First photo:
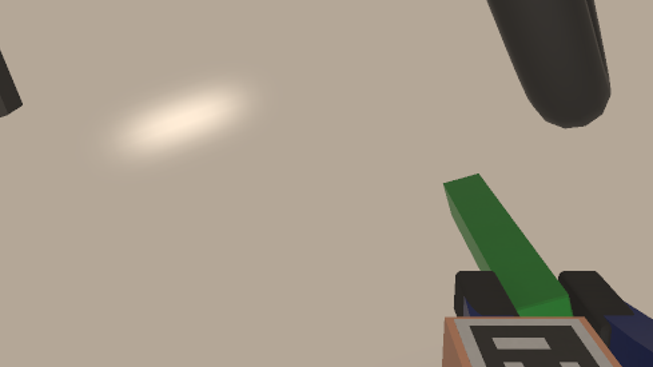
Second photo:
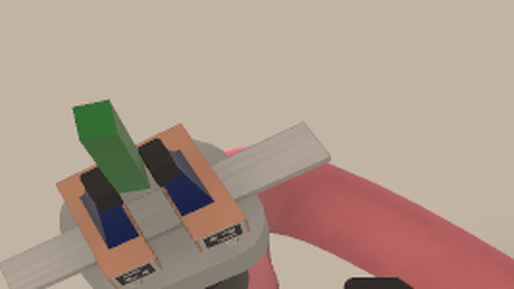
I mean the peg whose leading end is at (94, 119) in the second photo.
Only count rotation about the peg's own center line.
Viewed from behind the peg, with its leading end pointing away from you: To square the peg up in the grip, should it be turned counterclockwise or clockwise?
Clockwise
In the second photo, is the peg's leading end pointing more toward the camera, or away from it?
Toward
